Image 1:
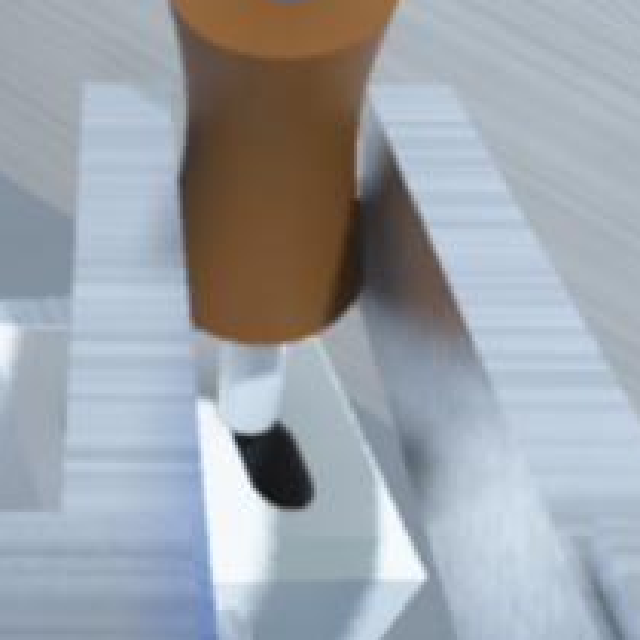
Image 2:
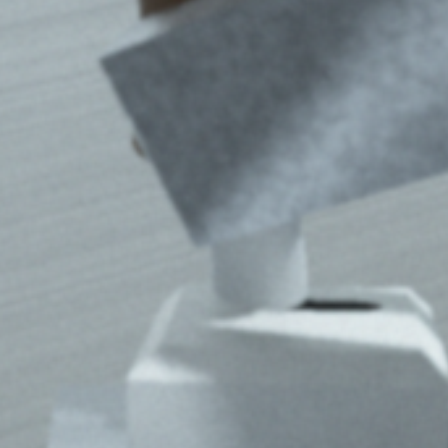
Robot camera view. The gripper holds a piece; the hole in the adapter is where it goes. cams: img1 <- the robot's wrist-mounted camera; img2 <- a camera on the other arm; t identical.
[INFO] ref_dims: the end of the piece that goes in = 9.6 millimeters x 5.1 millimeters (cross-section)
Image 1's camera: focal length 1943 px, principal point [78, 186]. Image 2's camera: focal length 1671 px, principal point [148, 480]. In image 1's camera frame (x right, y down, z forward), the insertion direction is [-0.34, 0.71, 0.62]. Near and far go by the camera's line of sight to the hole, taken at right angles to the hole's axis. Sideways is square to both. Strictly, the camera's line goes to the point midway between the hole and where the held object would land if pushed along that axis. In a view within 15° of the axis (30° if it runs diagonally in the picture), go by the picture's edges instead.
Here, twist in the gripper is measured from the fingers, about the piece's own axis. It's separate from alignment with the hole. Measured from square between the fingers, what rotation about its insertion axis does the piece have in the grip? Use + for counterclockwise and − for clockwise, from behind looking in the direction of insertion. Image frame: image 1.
-10°
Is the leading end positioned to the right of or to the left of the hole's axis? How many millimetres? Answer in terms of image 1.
Left, 4.5 mm
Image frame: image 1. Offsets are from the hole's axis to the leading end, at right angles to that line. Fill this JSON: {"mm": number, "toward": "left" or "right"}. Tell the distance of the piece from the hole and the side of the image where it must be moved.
{"mm": 4.5, "toward": "right"}
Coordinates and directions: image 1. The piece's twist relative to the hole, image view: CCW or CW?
CW
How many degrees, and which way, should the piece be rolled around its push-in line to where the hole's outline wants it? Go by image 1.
27° counterclockwise.
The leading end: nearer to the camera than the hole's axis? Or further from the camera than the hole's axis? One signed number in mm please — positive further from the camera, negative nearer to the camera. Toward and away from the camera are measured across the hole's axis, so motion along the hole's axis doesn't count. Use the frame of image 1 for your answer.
4.4
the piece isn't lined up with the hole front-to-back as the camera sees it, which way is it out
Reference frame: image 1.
back, away from the camera
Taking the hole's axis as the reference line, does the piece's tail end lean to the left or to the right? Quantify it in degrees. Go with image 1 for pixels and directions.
Left, 18 deg
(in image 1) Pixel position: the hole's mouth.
[271, 459]
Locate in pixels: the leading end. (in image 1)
[250, 395]
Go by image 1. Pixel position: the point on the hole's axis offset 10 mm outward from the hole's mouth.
[320, 384]
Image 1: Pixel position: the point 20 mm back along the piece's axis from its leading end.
[264, 224]
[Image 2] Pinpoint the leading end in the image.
[260, 293]
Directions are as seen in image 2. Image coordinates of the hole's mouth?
[325, 306]
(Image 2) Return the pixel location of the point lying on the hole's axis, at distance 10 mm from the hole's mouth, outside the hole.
[329, 200]
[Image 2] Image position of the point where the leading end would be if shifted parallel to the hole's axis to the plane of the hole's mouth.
[259, 305]
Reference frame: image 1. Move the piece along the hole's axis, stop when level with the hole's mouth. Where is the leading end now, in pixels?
[245, 403]
